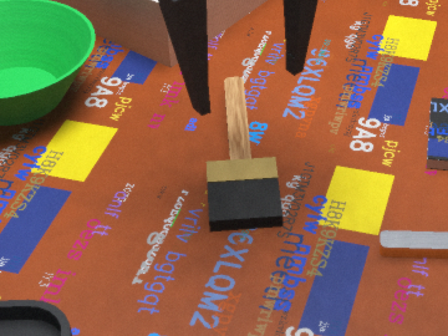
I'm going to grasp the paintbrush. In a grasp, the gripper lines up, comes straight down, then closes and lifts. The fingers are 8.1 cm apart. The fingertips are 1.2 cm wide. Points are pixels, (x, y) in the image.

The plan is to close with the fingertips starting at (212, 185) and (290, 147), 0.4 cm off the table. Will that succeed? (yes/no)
no
